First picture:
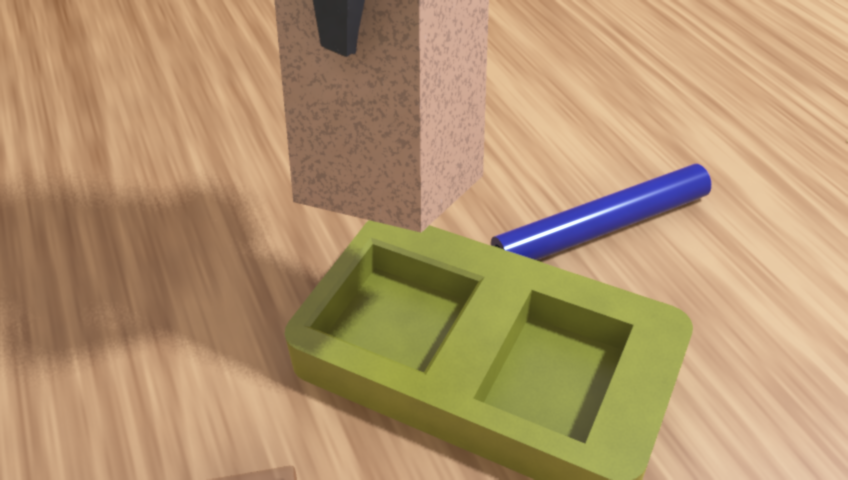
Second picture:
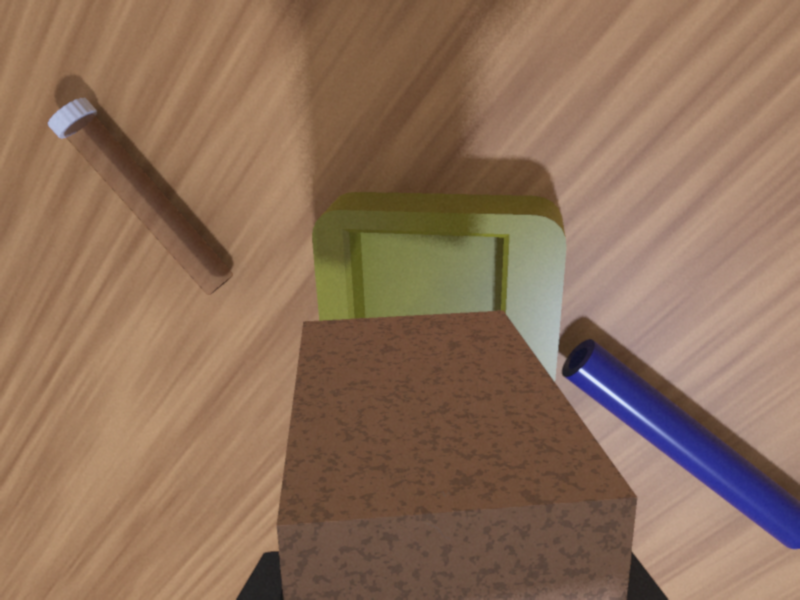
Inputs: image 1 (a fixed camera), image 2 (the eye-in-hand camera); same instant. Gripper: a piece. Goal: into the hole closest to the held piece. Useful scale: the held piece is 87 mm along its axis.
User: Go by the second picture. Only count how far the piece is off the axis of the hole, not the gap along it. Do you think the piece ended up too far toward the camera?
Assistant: Yes

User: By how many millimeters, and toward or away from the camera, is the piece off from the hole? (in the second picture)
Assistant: 1.2 mm toward the camera.

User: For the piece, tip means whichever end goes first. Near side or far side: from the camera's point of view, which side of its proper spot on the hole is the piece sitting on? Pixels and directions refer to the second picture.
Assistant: Near side

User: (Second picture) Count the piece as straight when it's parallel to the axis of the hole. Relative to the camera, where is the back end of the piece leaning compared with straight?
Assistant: Toward the camera

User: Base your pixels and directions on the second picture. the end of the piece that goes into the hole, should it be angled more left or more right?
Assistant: right

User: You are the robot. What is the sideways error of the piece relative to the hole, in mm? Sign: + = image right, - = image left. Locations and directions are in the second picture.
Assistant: +3.7 mm

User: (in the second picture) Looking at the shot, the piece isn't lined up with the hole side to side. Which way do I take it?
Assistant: Left
